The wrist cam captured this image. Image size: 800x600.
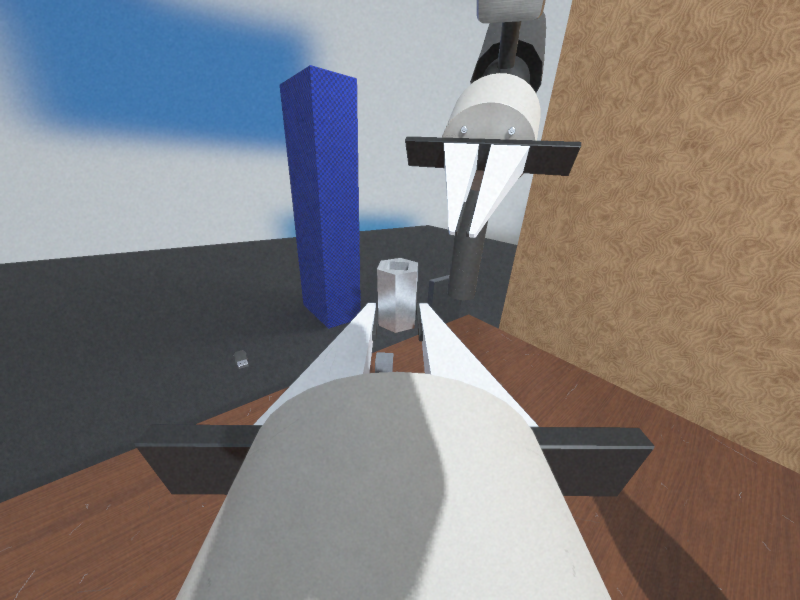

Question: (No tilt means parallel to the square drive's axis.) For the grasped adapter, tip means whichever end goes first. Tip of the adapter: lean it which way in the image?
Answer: Left

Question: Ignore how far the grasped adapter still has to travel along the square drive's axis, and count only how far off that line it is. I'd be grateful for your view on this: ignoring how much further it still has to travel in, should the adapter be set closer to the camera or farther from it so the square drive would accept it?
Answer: closer

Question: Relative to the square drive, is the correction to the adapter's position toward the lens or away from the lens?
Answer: Toward the lens

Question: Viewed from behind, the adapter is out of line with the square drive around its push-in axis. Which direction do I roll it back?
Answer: Counterclockwise

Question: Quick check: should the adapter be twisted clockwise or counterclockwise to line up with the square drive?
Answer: counterclockwise

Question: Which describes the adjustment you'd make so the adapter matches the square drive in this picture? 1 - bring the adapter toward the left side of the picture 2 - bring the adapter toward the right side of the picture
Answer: 1

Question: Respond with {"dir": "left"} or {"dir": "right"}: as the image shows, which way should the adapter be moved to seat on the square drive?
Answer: {"dir": "left"}

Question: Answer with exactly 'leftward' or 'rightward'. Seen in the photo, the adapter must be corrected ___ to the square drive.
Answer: leftward

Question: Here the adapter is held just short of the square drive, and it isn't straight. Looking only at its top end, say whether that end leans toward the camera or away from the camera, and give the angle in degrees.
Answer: Toward the camera, 5.0°

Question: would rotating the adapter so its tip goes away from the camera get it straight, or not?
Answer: no

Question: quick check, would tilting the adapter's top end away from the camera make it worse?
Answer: no
